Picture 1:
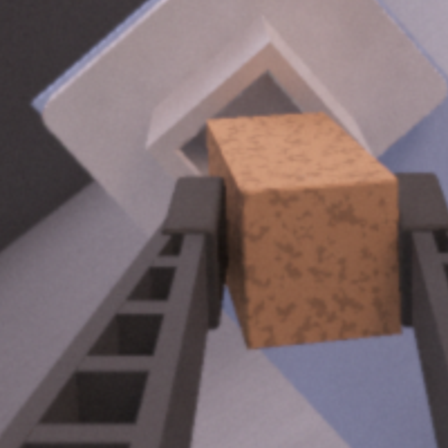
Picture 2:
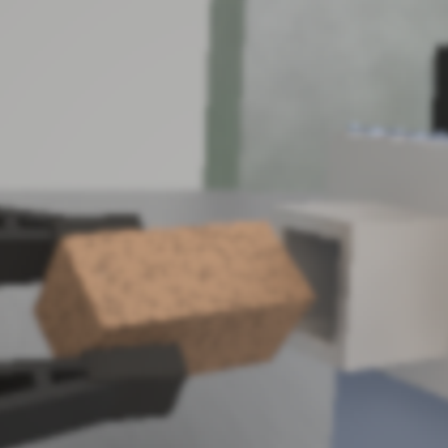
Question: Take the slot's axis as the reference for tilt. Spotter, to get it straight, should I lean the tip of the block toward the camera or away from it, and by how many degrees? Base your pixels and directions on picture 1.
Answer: Toward the camera, 3°

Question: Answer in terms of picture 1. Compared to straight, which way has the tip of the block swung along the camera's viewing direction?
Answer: Away from the camera

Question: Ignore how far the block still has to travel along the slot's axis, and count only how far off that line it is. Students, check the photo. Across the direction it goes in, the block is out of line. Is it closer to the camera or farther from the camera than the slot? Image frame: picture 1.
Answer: Farther

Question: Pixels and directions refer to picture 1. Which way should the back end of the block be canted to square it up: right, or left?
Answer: It should be canted left.

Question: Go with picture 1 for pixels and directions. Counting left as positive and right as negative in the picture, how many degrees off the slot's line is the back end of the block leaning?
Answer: -6°

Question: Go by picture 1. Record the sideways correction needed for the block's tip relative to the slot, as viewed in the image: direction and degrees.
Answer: Right, 6°
